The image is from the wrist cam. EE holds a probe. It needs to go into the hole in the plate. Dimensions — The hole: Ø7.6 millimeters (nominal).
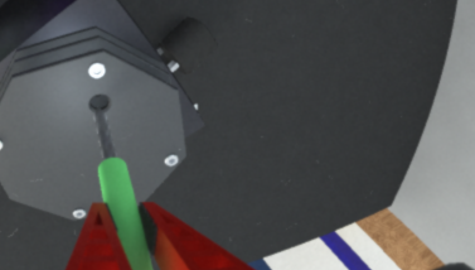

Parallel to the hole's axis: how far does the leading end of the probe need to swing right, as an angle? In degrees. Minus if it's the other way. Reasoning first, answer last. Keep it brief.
Leading end at (97, 106)
50 mm back along its center line: (117, 193)
If it were straight, that would be at (114, 194)
The difference has a component of 3.2 px right
At about 3.24 px/mm, that's 3.2 / 3.24 = 1.0 mm
Its rear end leans asin(1.0 / 50) = 1° that way, so its leading end points left
Answer: 1

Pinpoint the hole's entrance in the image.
(100, 104)

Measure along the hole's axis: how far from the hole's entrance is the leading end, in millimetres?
1.8 mm

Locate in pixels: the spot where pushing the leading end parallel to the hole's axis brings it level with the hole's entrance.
(97, 104)
